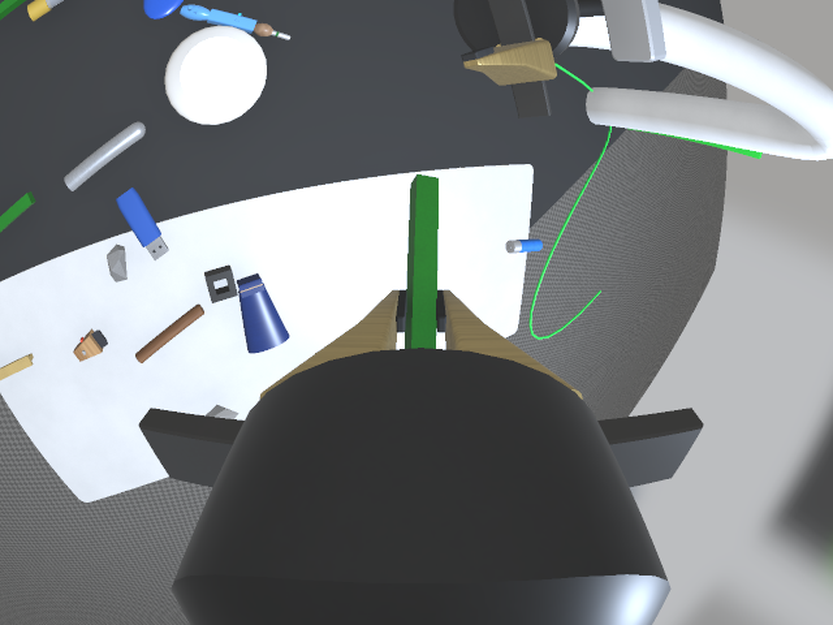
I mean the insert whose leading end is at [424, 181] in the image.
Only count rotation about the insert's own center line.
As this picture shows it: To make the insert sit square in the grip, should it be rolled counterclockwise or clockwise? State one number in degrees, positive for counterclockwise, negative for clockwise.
18

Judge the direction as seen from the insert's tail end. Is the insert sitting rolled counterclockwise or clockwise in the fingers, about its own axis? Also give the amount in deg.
Clockwise, 18 degrees

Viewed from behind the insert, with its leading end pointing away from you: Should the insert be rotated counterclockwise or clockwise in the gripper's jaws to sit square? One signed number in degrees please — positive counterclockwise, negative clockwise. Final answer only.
18
